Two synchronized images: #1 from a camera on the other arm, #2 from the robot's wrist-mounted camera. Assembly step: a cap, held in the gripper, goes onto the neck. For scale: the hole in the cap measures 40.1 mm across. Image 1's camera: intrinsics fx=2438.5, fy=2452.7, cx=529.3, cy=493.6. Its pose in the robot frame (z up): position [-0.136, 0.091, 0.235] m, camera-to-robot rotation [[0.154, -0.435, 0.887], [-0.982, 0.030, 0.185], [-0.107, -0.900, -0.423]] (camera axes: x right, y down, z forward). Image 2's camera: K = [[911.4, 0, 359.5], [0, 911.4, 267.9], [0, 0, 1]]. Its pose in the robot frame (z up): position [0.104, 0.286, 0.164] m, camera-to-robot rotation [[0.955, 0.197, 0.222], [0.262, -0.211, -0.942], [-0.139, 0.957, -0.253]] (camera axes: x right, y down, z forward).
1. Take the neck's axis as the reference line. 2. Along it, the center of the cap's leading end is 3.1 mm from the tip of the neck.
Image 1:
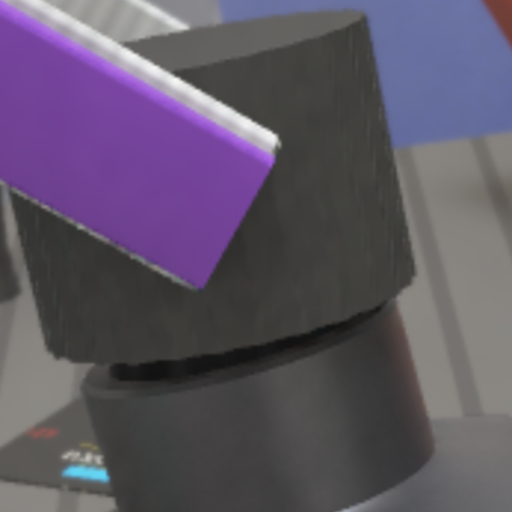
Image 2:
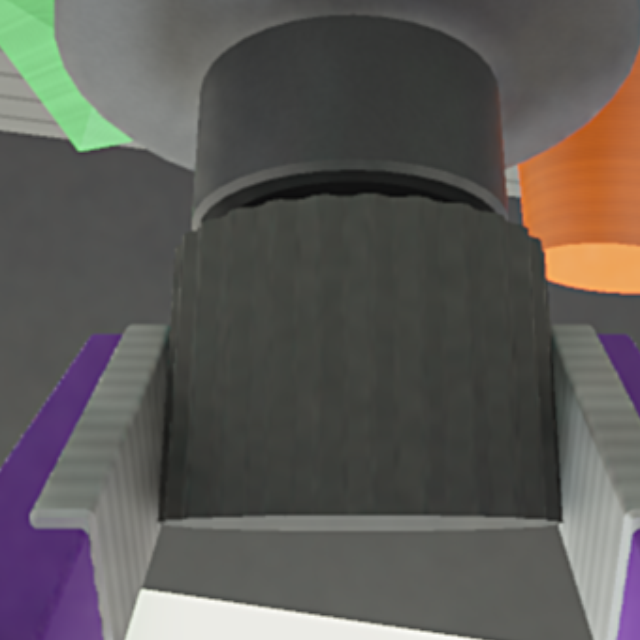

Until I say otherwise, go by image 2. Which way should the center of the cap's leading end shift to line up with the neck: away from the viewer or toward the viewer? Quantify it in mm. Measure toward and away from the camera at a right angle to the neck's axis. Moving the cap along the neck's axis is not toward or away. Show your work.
Image 2: leading end at (360, 263), neck at (350, 240)
Image 1: leading end at (232, 308), neck at (237, 335)
Let g be the gap along the axis, d the offset away from image 2's camera, and s the offset to the right in image 2
s ≈ 1.1 mm
In image 2 it looks 2.9 mm out along the axis: 0.92 g + 0.4 d = 2.9
In image 1 it looks 0.3 mm across the axis (right is positive): 1.0 d + 0.08 s = 0.3
Solving: g = 3.1 mm, d = 0.2 mm
Answer: Toward, 0.2 mm
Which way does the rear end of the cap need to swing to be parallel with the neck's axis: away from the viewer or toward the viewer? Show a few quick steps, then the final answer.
If it were straight, the cap would be seen about 68° from end-on
It's seen about 72° from end-on
Its rear end leans 72 - 68 = 4° away from the viewer, so its leading end points toward the viewer
Answer: Toward
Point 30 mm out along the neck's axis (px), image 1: (167, 91)
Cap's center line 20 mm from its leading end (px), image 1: (196, 144)
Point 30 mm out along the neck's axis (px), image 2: (352, 483)
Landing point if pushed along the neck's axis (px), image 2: (360, 240)
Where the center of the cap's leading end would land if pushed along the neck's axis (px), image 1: (239, 333)
